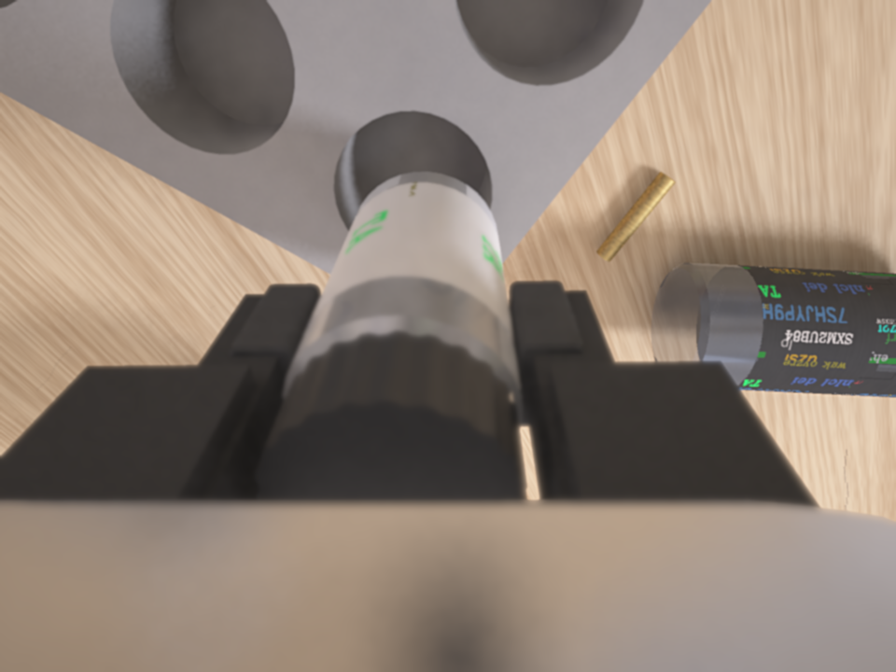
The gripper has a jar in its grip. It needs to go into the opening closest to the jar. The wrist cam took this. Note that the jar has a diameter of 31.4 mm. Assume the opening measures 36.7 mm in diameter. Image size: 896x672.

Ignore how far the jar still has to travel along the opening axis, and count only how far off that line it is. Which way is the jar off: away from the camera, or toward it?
away
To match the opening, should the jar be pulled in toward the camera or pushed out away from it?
Pulled in
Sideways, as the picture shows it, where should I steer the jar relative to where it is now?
Further left
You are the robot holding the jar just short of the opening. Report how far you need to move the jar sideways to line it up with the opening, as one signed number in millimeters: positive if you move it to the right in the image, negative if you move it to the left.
-4.5 mm
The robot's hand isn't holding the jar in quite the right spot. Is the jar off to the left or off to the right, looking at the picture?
It's off to the right.
